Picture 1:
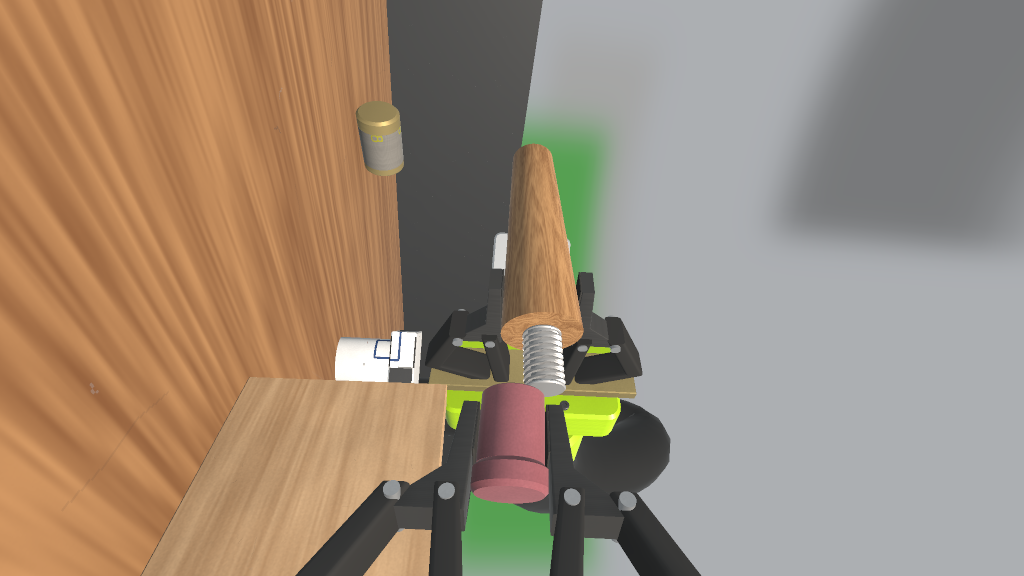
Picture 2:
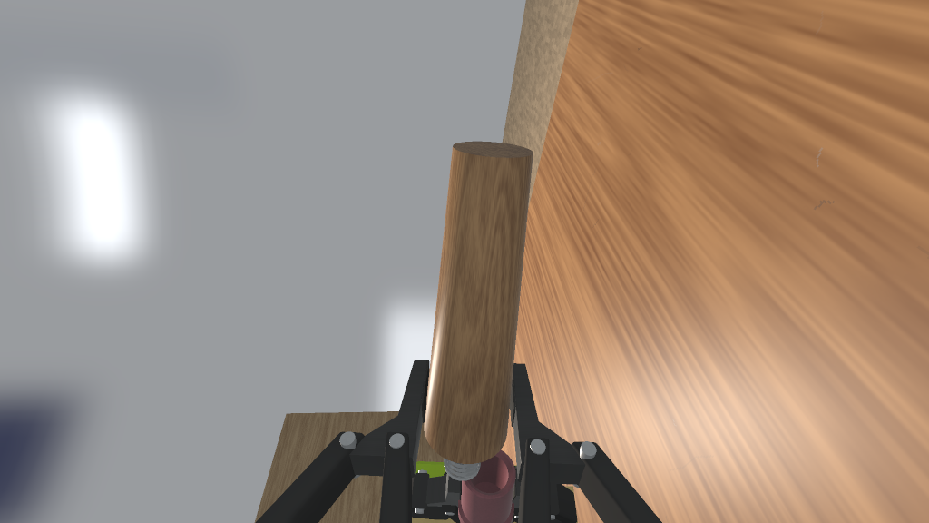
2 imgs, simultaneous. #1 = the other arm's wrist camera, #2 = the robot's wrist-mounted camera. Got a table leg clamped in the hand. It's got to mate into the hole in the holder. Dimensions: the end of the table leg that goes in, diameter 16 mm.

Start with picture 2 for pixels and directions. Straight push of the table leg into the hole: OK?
Not yet. Tilt the table leg's rear end 2.6° left and 3.8° towards the camera, pivoting on its tip. Move the table leg 11.5 mm right. Then push it straight in.
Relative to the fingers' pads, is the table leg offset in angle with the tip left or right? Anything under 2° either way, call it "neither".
left
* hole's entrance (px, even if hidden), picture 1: (513, 396)
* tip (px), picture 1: (544, 389)
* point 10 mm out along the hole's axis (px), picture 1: (514, 371)
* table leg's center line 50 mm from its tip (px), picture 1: (539, 279)
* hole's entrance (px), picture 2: (488, 470)
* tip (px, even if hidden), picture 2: (462, 464)
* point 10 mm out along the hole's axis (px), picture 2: (490, 456)
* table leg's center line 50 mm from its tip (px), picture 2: (470, 374)
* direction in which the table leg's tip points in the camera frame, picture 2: [-0.07, 0.89, 0.45]
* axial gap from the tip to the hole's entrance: 2.7 mm
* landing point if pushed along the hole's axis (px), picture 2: (461, 467)
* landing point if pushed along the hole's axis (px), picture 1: (545, 396)
